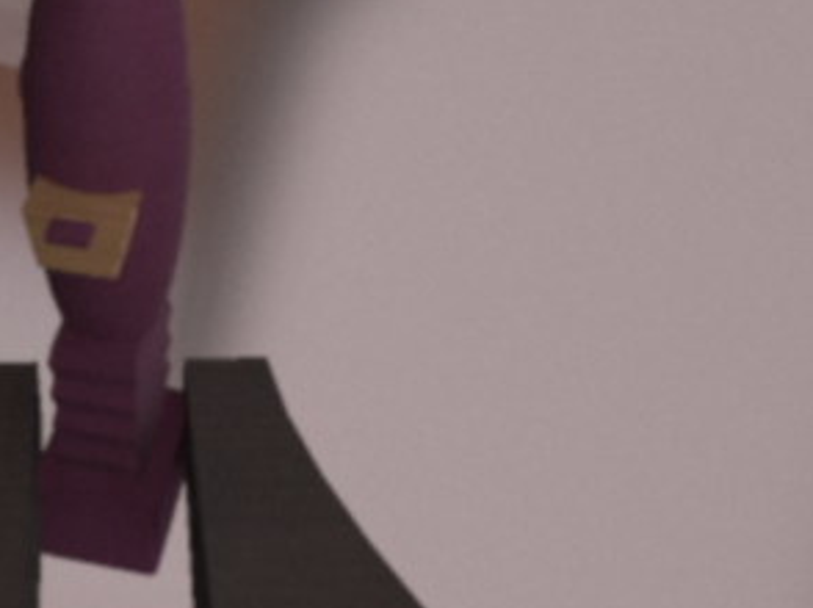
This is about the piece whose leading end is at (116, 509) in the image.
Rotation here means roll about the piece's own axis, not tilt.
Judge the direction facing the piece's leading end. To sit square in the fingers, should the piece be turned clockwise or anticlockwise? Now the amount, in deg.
16° clockwise

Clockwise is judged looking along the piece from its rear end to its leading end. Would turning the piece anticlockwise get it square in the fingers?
yes
